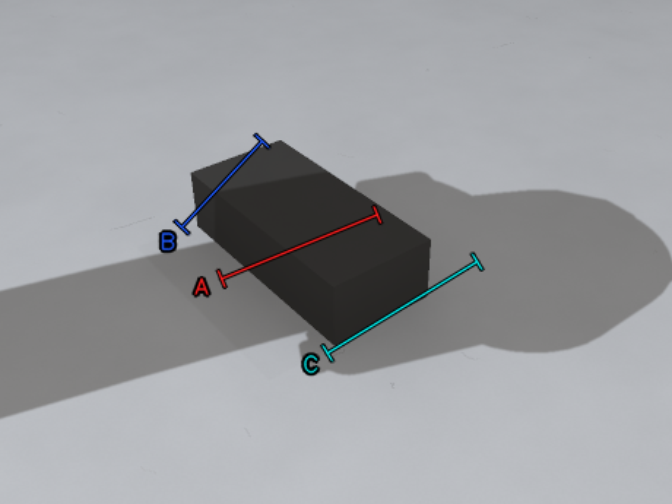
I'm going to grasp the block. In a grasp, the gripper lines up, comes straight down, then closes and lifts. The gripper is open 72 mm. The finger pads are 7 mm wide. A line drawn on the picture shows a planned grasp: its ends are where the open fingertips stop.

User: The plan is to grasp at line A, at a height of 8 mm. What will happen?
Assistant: It's held firmly, and lifts cleanly.
